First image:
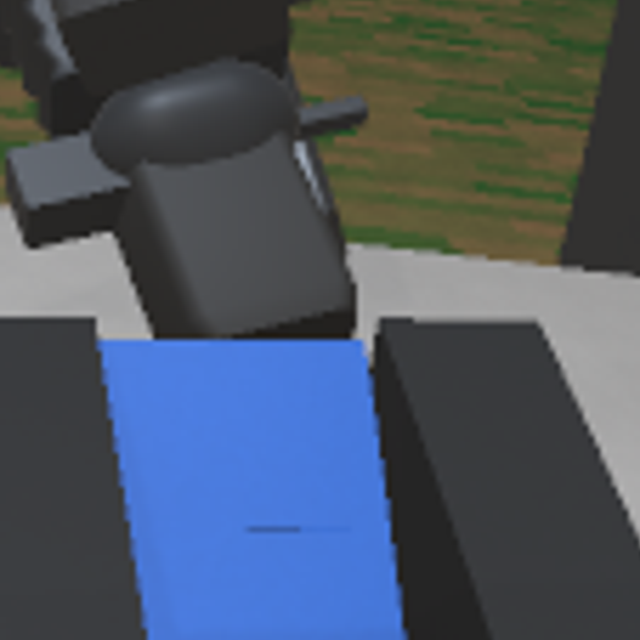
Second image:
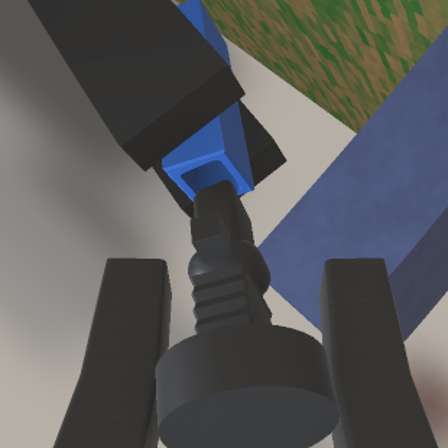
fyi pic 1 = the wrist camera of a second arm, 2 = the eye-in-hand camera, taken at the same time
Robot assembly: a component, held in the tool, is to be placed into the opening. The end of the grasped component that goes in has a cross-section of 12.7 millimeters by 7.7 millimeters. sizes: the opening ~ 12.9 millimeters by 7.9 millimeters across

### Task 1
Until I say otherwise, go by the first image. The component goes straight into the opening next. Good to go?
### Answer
Not yet. Tilt the component's back end 14° right, pivoting on its tip. Twist it 4° counterclockwise, as seen from its back end. Move the component 4.2 mm left and 1.0 mm closer to the camera. Then guide it straight in.
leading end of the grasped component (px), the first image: [277, 351]
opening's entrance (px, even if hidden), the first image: [212, 384]
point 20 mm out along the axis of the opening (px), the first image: [184, 119]
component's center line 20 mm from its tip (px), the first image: [173, 104]
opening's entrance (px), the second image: [210, 181]
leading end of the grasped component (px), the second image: [221, 202]
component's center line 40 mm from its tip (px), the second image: [246, 401]
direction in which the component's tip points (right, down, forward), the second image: [-0.11, -0.61, 0.79]
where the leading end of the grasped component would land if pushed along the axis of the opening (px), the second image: [219, 191]
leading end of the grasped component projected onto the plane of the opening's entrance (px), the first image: [281, 384]
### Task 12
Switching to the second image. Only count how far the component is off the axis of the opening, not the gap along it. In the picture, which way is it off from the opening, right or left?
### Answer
right
